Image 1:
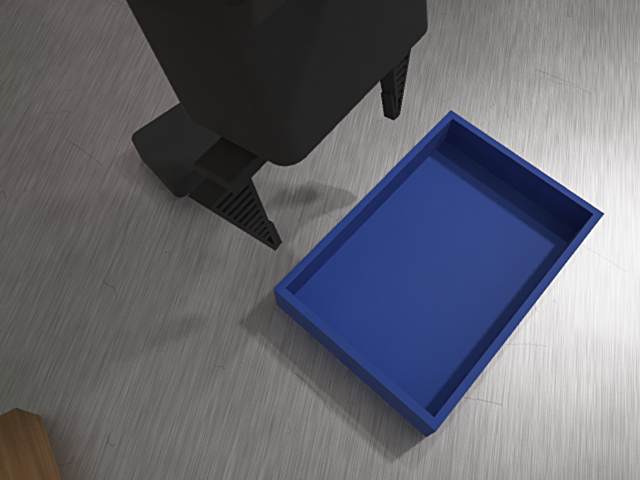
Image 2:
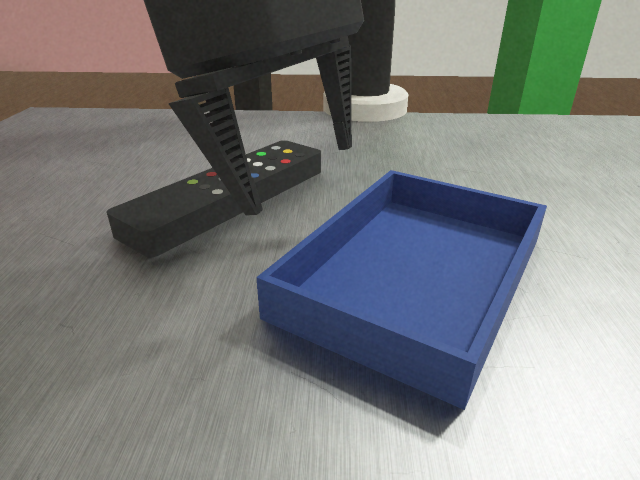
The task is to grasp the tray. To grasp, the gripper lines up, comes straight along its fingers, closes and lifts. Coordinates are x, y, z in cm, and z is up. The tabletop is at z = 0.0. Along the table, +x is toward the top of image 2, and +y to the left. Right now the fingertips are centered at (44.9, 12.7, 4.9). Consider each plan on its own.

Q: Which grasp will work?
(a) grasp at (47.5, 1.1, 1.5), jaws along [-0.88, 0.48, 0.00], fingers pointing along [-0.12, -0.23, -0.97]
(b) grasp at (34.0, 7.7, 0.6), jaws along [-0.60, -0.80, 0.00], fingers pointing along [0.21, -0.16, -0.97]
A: (a)

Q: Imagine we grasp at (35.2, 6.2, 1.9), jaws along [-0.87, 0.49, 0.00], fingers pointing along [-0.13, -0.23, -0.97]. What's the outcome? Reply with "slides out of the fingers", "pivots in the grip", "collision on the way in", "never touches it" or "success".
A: collision on the way in

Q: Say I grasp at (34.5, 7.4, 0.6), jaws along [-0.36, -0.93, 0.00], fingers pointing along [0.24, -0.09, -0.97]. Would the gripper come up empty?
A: Yes.

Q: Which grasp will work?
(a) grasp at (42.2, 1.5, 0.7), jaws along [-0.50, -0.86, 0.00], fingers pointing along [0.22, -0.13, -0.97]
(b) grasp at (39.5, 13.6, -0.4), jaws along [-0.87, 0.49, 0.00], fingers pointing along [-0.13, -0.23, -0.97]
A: (a)

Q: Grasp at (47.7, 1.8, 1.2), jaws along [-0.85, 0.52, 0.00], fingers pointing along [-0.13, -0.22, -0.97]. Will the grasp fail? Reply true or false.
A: false

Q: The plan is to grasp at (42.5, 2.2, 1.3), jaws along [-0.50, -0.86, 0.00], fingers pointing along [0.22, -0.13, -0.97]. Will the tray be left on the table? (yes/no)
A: no

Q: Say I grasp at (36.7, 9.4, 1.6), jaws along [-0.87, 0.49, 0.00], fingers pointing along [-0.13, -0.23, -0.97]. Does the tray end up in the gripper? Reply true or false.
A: true

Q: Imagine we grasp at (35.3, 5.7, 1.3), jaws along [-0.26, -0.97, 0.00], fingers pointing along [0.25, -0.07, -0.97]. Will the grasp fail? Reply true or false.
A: true

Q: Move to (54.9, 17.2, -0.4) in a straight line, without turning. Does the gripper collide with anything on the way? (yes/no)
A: yes
